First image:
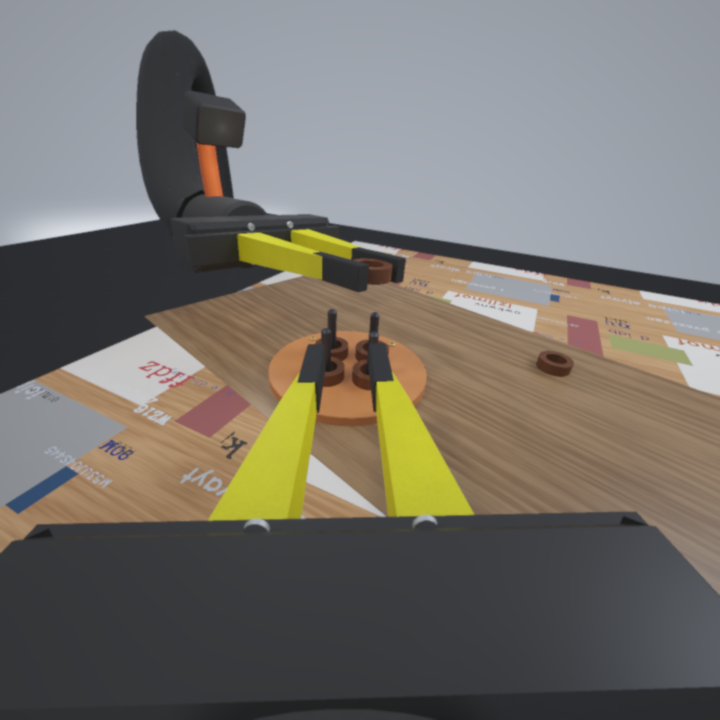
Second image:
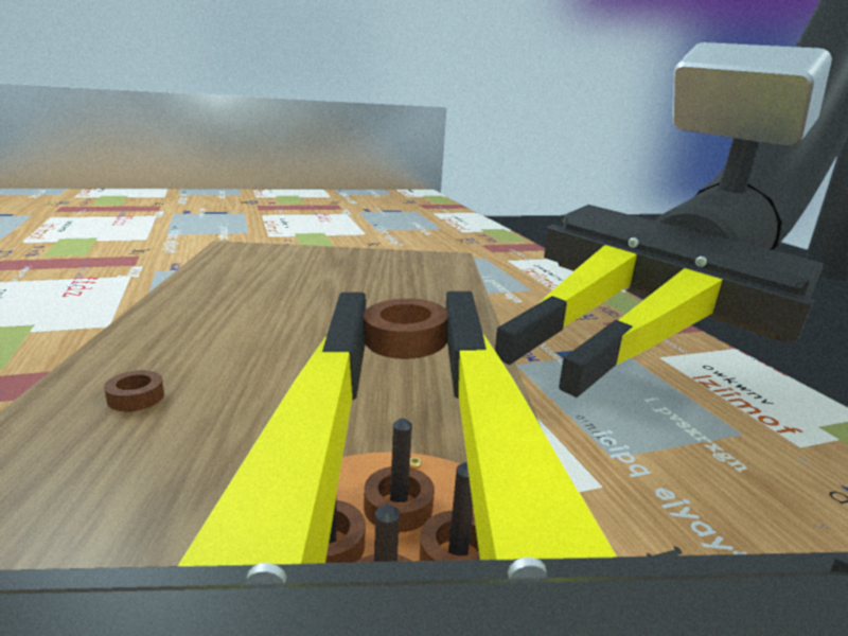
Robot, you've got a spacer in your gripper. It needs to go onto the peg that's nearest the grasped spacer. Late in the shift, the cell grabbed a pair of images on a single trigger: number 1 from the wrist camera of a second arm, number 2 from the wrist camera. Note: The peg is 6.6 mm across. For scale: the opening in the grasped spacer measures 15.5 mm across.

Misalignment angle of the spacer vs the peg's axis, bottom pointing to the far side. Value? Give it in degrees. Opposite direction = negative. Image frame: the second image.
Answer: +1
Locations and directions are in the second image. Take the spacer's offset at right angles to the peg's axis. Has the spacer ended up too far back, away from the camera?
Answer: No
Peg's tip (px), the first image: (374, 332)
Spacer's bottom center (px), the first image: (369, 278)
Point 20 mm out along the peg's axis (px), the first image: (376, 303)
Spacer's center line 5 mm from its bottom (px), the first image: (370, 270)
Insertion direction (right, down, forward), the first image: [-0.05, 0.85, 0.52]
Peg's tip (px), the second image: (402, 421)
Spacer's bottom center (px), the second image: (406, 340)
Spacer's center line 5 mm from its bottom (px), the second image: (406, 325)
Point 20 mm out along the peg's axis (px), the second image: (405, 368)
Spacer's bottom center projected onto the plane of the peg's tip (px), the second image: (401, 433)
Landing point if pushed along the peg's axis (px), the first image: (366, 328)
